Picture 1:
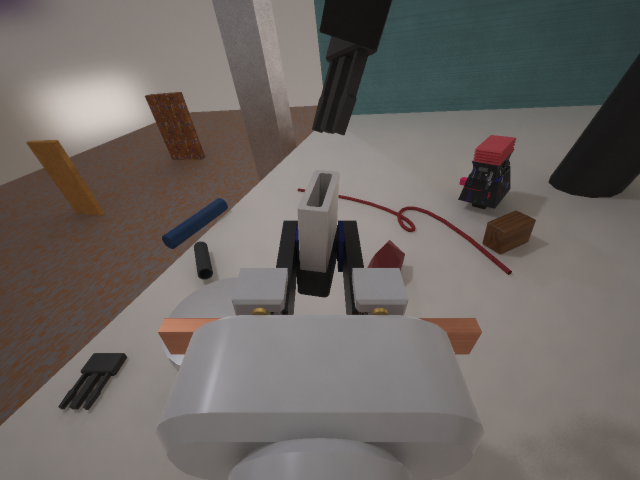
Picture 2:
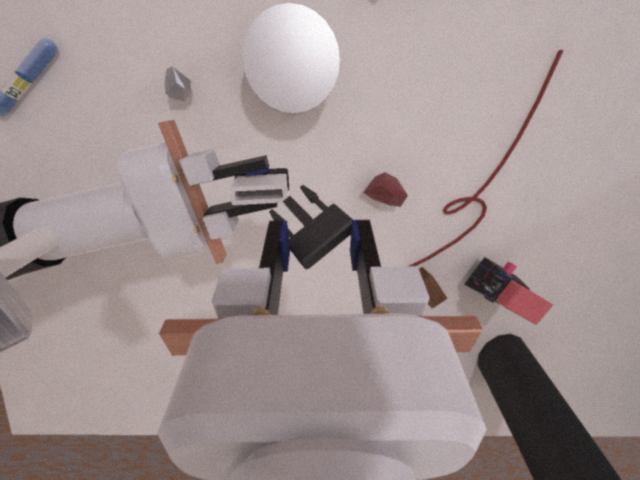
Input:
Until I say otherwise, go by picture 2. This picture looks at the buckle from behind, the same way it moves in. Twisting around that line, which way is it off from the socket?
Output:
Counterclockwise.
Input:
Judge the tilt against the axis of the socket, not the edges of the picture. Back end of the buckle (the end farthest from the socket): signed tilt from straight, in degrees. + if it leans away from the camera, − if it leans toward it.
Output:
7.8°
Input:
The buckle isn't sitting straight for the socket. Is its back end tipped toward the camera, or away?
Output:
Away
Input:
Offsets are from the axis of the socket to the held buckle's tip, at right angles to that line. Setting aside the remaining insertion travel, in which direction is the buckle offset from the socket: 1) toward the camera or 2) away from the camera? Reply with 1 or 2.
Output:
1
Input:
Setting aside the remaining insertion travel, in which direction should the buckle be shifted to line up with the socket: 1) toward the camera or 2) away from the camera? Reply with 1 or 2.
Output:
2
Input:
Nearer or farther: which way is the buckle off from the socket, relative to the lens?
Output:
Nearer
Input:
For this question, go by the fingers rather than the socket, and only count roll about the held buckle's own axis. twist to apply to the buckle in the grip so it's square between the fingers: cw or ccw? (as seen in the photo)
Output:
cw
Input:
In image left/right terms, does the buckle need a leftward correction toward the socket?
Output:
Yes
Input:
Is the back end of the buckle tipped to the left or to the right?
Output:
right
